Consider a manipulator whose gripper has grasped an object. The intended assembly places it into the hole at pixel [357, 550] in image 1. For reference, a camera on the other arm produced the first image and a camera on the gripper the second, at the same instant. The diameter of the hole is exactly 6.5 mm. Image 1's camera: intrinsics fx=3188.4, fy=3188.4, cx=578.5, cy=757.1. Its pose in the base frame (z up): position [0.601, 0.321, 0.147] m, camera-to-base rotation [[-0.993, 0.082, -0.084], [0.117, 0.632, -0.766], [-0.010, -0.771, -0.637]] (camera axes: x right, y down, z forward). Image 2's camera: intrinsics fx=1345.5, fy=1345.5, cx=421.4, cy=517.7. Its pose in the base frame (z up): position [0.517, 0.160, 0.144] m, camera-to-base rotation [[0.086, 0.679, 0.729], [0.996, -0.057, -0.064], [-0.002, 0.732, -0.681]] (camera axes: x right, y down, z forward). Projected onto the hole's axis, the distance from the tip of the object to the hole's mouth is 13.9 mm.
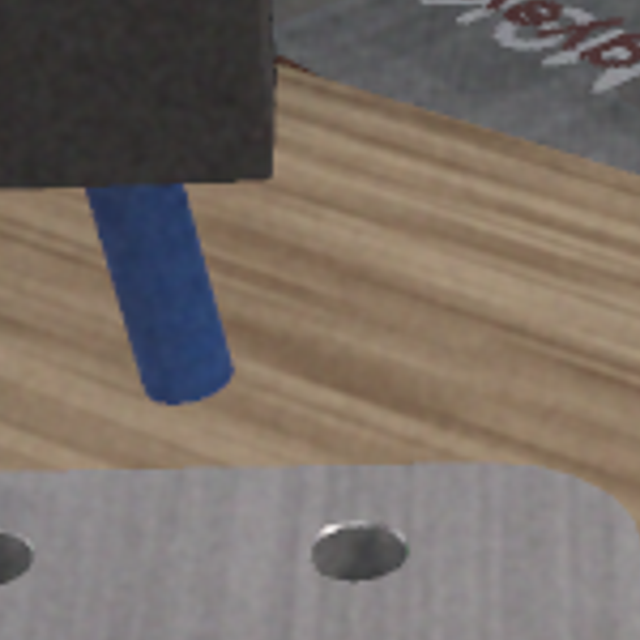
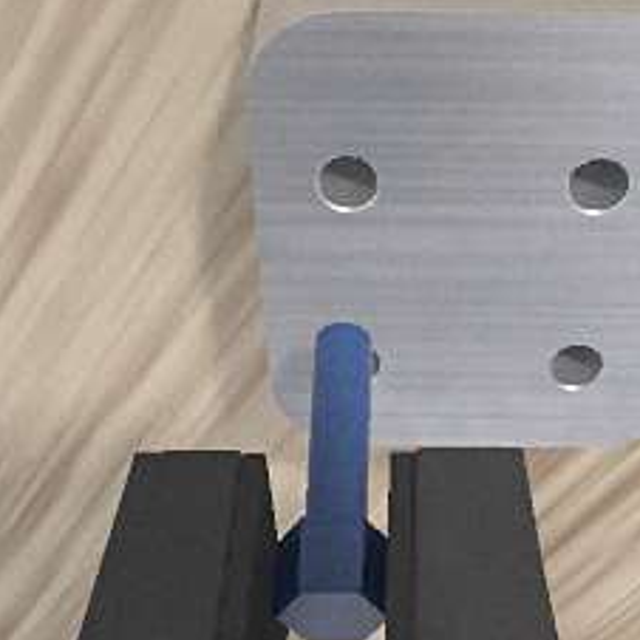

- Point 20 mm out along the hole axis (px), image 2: (339, 300)
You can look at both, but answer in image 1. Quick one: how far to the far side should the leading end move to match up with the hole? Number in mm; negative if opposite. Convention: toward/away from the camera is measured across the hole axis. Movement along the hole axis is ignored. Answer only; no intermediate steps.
-1.2
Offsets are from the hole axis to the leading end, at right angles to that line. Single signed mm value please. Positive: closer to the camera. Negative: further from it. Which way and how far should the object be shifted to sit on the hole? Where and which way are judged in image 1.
1.2
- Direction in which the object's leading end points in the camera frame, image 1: [0.16, 0.76, 0.64]
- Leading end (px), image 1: (188, 378)
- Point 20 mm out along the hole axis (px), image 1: (340, 295)
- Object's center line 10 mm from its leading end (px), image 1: (151, 245)
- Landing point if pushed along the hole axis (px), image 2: (348, 262)
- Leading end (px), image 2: (343, 342)
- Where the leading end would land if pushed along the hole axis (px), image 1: (206, 551)
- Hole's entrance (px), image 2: (347, 183)
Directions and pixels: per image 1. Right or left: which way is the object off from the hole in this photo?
It's off to the left.
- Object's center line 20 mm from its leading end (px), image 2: (337, 497)
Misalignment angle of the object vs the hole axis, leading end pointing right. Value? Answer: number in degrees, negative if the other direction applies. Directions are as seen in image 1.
8
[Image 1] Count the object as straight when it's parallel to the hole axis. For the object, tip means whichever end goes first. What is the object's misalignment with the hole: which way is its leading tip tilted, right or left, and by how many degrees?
Right, 8 degrees
